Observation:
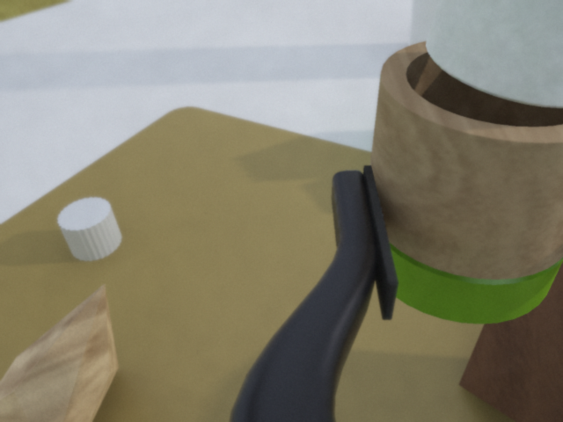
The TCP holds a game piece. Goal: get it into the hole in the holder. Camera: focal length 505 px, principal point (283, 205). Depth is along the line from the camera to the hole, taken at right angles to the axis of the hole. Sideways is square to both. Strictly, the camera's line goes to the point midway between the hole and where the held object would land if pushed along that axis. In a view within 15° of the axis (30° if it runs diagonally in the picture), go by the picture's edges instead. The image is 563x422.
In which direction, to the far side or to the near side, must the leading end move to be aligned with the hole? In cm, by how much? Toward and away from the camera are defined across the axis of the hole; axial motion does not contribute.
0.04 cm to the far side
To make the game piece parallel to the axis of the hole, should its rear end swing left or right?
left
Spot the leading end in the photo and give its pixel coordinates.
(511, 65)
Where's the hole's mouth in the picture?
(499, 80)
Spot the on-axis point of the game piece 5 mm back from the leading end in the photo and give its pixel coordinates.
(526, 31)
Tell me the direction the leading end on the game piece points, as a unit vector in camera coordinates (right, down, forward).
[-0.12, 0.75, 0.65]
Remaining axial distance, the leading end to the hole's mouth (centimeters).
0.27 cm
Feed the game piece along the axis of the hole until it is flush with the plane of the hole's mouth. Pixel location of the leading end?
(506, 82)
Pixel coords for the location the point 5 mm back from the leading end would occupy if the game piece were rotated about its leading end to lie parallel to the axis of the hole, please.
(521, 30)
